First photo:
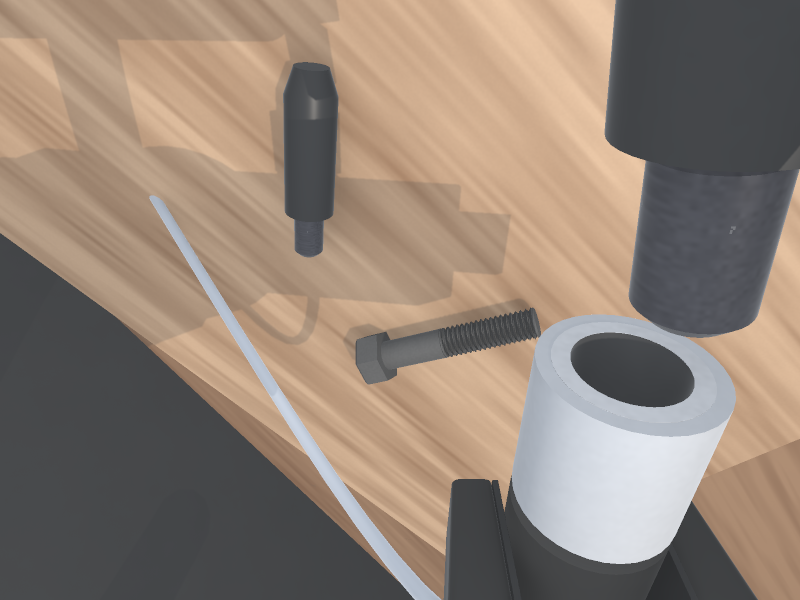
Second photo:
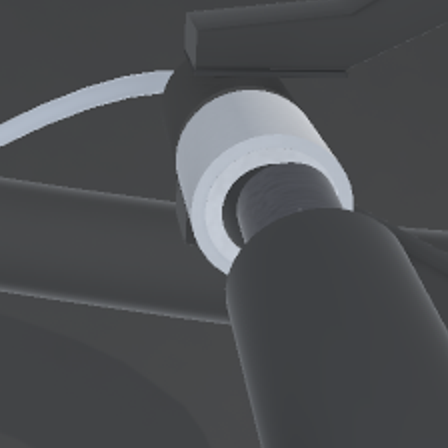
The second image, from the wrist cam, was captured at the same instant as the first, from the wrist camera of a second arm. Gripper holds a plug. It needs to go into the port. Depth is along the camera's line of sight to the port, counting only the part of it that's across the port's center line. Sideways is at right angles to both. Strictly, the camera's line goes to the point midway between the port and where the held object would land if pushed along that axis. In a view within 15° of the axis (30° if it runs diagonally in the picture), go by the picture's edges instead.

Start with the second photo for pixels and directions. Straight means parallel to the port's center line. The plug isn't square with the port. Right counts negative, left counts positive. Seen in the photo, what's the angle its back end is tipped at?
3.2°

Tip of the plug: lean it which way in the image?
Left

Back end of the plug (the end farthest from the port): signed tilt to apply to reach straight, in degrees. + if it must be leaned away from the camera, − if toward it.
-7.1°

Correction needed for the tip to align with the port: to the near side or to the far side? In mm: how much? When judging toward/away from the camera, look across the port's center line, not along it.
Far side, 2.9 mm
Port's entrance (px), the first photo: (630, 366)
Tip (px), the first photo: (688, 313)
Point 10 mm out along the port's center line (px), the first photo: (664, 257)
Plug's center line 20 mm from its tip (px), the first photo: (746, 25)
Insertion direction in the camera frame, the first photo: [-0.02, 0.85, 0.53]
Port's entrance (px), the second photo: (272, 211)
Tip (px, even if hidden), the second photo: (283, 199)
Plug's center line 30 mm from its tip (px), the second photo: (370, 427)
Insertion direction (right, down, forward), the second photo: [-0.01, -0.33, 0.94]
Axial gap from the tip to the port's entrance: 5.1 mm
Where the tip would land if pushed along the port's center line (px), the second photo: (273, 179)
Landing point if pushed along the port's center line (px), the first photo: (669, 365)

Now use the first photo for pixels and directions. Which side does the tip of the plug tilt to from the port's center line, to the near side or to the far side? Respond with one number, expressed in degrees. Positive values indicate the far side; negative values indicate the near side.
4.6
